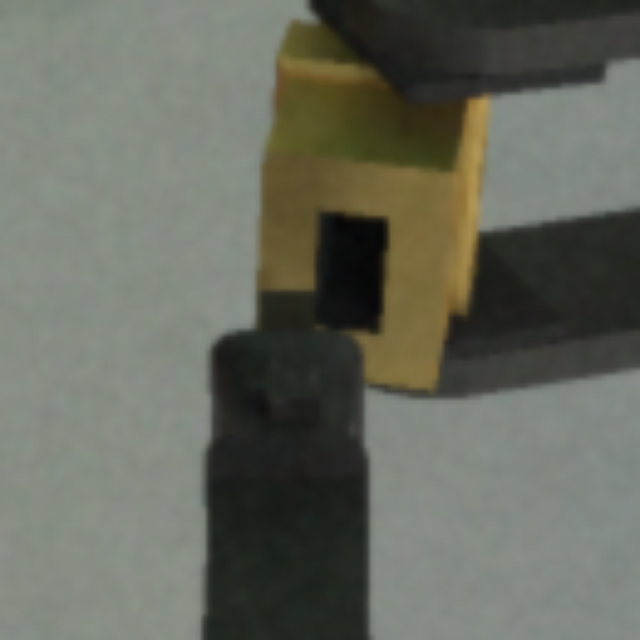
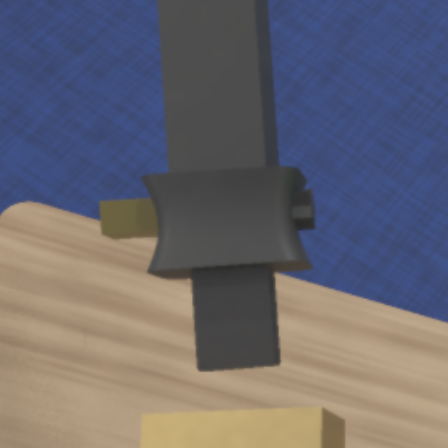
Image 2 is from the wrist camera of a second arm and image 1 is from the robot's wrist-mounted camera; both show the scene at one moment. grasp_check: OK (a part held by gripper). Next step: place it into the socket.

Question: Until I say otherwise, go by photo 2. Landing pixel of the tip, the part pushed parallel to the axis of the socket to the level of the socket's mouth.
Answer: (238,421)

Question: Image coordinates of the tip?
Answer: (240,368)

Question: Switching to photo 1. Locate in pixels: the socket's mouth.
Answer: (350,273)

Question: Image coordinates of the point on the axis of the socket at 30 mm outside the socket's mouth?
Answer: (293,481)

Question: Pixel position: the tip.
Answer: (288,338)

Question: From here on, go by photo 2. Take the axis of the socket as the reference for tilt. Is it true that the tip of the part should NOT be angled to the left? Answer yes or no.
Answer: no

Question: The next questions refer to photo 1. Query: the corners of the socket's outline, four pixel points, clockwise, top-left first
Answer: (318,209), (390,218), (381,335), (311,326)

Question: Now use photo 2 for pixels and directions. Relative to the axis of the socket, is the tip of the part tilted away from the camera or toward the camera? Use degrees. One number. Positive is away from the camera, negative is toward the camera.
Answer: +8

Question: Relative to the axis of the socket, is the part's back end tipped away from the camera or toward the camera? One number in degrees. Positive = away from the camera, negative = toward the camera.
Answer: -8

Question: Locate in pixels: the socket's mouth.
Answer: (250,417)

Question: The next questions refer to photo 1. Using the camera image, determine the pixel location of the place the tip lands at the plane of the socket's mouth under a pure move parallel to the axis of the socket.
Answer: (301,295)

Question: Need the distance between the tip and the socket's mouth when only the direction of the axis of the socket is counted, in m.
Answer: 0.007 m

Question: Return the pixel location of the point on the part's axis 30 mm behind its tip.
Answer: (288,585)

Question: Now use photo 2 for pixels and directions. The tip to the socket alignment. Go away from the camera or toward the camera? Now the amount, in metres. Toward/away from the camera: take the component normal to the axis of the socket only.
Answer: Toward, 0.005 m

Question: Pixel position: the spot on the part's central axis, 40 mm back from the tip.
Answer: (220,76)

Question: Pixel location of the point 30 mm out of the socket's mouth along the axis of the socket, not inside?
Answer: (256,195)

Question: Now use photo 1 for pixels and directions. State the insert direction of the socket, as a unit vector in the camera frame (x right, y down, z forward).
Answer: [0.16, -0.43, 0.89]

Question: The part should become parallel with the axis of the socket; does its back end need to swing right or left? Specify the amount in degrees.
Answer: Left, 10 degrees

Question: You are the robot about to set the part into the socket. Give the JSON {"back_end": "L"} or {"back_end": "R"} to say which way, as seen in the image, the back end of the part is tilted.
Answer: {"back_end": "R"}
